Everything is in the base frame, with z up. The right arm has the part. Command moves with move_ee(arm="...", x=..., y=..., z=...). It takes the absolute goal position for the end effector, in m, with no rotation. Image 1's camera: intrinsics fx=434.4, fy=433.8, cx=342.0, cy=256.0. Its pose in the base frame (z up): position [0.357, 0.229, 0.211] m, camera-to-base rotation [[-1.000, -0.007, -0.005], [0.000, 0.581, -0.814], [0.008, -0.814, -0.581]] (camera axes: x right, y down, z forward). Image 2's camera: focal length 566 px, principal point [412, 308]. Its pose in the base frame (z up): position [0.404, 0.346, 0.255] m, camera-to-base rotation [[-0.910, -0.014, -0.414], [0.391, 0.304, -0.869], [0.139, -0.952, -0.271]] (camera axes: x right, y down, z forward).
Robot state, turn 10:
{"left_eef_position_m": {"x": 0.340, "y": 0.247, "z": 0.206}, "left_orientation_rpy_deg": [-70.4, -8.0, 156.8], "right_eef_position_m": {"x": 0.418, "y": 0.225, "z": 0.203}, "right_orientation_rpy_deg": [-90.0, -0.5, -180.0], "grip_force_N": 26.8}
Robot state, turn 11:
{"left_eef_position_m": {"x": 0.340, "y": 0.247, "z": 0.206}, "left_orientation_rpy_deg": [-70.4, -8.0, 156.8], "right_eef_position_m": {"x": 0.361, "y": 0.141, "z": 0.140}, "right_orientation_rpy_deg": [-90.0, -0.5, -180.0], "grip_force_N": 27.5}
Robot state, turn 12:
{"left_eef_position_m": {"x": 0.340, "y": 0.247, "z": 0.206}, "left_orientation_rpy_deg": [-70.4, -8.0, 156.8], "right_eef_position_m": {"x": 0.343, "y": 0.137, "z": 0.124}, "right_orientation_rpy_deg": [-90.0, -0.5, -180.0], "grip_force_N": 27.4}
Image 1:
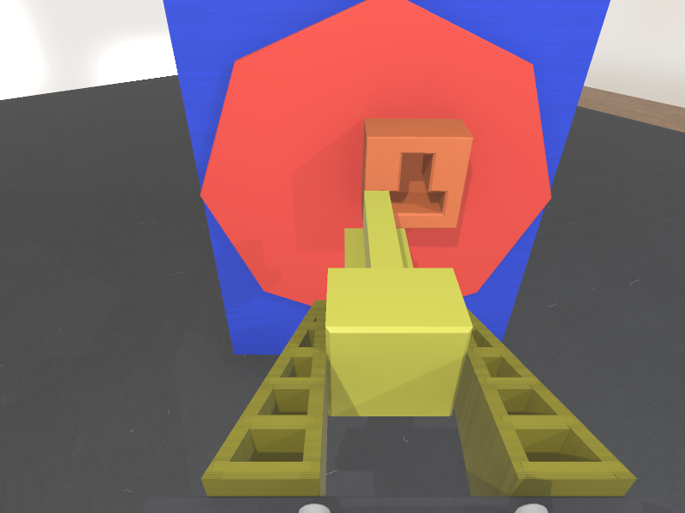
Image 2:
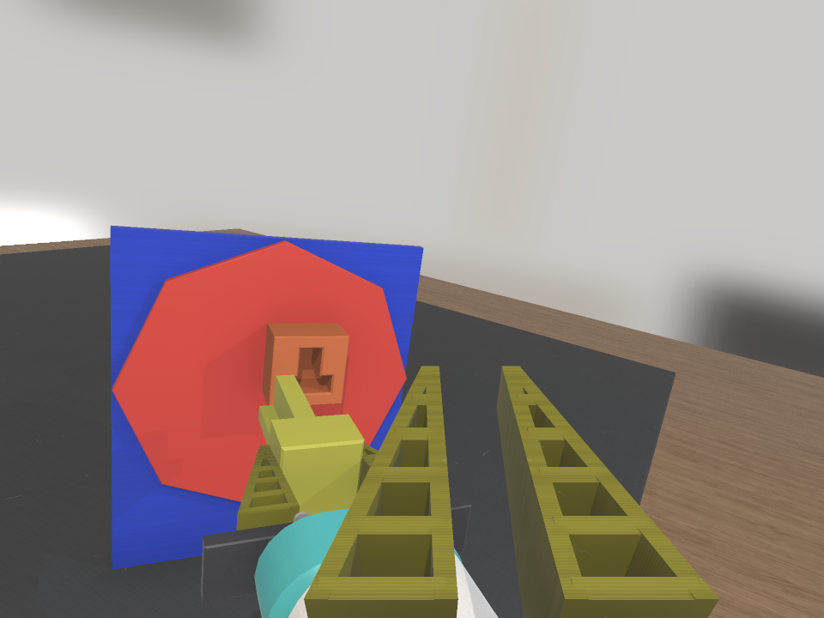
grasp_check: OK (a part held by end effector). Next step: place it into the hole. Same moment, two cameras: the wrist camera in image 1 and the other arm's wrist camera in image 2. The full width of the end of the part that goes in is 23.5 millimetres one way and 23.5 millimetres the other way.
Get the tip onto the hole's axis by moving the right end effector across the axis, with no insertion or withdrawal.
move_ee(arm="right", x=0.326, y=0.137, z=0.130)
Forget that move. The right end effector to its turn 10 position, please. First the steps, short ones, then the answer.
Now at {"x": 0.343, "y": 0.137, "z": 0.124}
Move by {"x": 0.075, "y": 0.088, "z": 0.079}
x: 0.343 + 0.075 = 0.418
y: 0.137 + 0.088 = 0.225
z: 0.124 + 0.079 = 0.203
Answer: move_ee(arm="right", x=0.418, y=0.225, z=0.203)
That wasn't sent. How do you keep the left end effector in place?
move_ee(arm="left", x=0.340, y=0.247, z=0.206)
